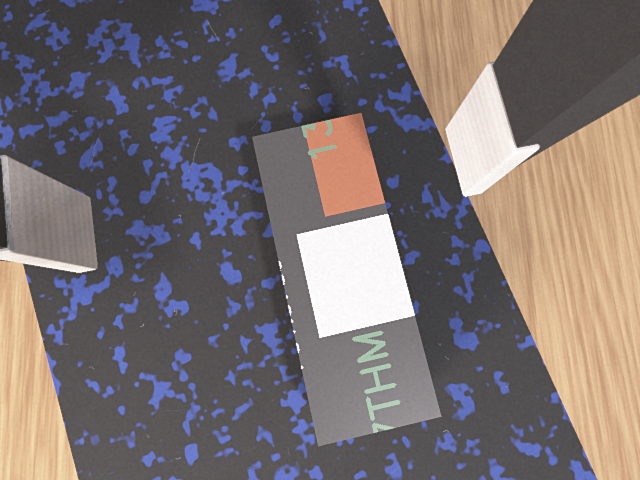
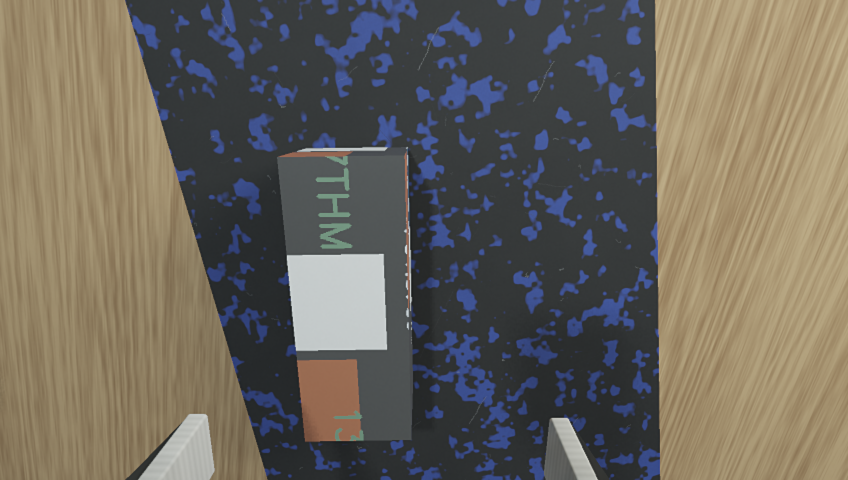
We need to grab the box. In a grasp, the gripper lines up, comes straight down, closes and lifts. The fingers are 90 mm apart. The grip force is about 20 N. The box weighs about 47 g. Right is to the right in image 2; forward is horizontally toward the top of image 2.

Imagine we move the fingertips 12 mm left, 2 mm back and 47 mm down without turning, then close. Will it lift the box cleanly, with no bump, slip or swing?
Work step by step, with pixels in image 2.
Open fingertips: (237, 359) and (480, 361)
Their height above the table: 43 mm
Way in: clear.
Between the pads: nothing. They close 3 mm short of it.
Answer: No
